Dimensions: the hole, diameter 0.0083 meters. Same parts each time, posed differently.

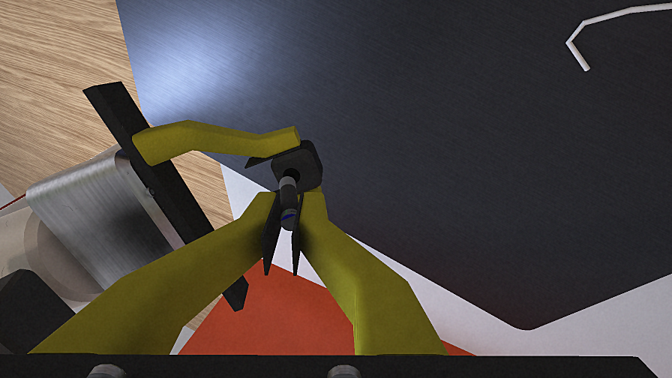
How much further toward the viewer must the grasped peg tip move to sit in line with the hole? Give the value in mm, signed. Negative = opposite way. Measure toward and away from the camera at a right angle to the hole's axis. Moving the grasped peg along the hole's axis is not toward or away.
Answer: -1.5

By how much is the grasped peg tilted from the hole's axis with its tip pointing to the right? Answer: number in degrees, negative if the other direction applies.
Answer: -9
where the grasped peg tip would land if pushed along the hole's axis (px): x=290, y=172

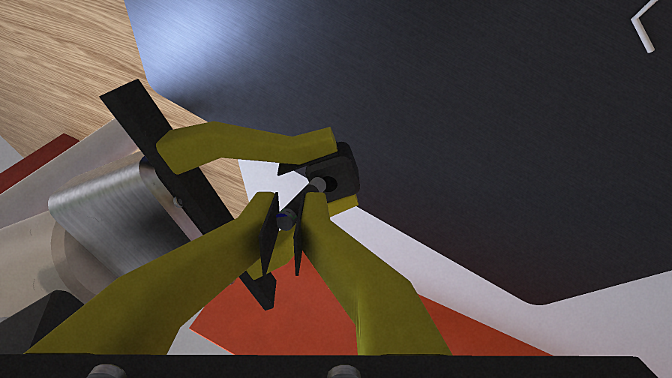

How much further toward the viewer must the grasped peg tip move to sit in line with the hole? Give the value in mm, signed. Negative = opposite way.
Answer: -0.4

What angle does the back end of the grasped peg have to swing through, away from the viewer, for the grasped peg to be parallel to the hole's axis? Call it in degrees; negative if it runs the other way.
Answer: 5

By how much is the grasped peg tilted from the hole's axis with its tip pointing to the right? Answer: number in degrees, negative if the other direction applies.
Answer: 20
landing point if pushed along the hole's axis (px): x=318, y=182

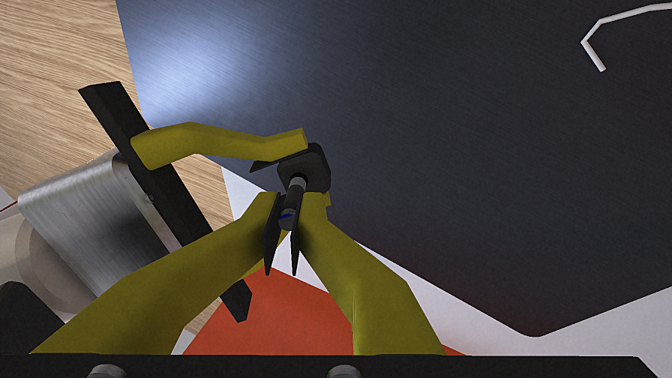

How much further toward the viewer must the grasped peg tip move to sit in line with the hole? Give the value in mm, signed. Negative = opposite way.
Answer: 0.0

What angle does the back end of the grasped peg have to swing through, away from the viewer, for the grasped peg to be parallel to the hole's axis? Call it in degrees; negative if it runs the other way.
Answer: 0

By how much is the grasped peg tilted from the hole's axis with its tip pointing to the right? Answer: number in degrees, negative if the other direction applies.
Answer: 0
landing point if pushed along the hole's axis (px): x=298, y=180

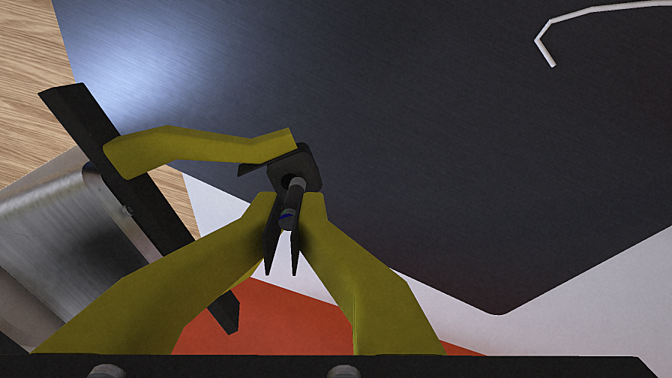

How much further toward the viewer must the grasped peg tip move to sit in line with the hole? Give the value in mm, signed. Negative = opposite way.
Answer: 1.0

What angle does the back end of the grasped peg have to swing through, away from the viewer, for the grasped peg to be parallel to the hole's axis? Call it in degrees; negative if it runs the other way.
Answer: 0

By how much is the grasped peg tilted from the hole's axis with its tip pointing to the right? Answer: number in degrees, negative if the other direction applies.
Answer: 8
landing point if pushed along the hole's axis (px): x=298, y=183
